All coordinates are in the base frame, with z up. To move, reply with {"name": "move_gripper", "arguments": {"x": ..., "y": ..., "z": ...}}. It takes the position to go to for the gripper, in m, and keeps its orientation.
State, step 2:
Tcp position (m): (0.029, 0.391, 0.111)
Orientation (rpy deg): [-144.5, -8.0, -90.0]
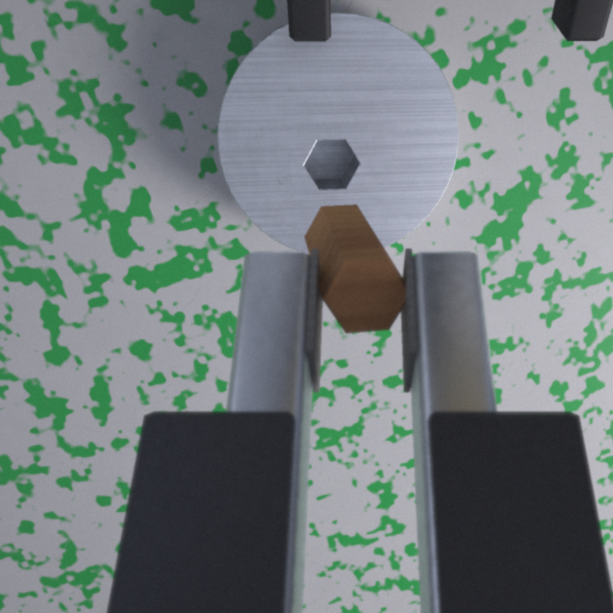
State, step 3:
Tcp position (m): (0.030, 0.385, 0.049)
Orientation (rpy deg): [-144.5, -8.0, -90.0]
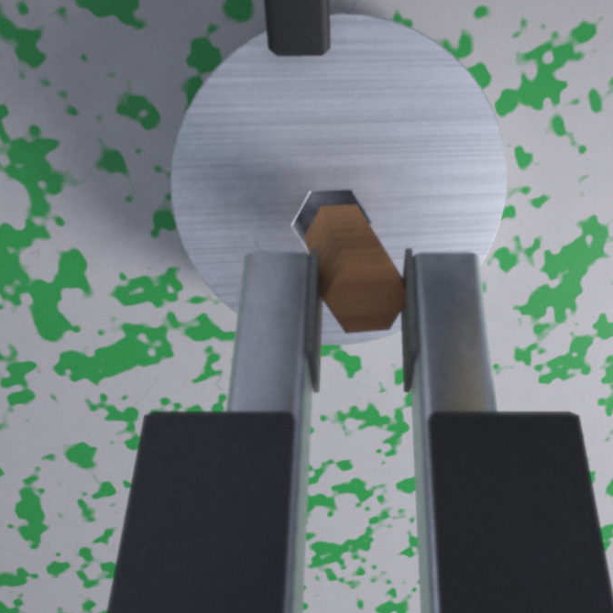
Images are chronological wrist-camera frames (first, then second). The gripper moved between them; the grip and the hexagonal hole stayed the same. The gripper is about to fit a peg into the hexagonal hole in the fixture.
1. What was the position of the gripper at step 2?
(0.029, 0.391, 0.111)
